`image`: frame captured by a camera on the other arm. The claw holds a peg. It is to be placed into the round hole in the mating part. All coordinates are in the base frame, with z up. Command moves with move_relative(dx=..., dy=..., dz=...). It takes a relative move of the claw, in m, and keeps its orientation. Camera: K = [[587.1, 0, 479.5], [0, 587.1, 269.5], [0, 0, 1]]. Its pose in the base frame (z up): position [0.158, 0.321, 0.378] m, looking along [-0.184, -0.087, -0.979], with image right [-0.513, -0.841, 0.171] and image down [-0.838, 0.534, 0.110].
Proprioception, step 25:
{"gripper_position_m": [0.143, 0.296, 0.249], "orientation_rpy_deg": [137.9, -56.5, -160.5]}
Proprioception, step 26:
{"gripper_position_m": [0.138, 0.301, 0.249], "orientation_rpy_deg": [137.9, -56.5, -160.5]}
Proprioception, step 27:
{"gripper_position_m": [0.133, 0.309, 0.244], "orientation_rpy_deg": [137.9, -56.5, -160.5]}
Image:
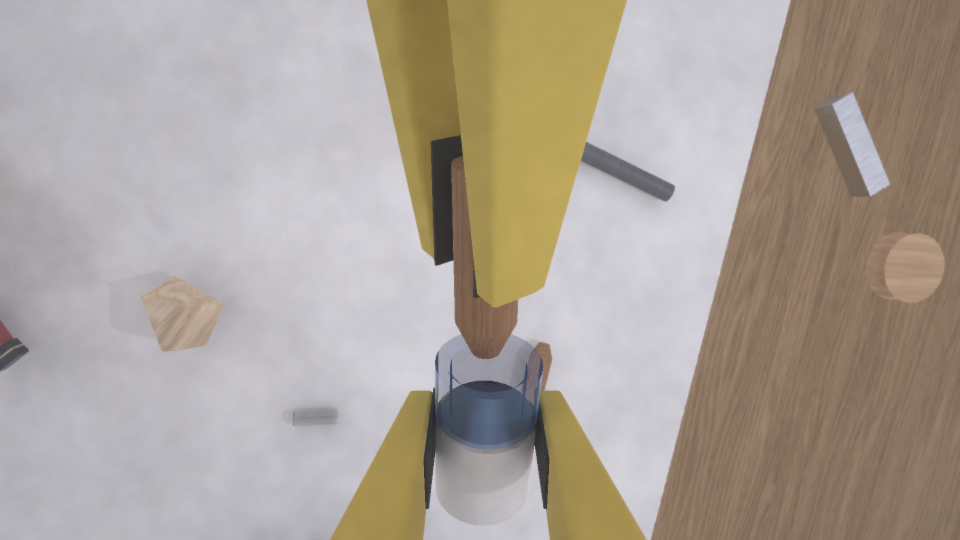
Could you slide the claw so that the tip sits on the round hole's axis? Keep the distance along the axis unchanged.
move_relative(dx=-0.001, dy=0.000, dz=0.002)

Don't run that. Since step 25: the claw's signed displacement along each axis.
[-0.010, 0.013, -0.005]
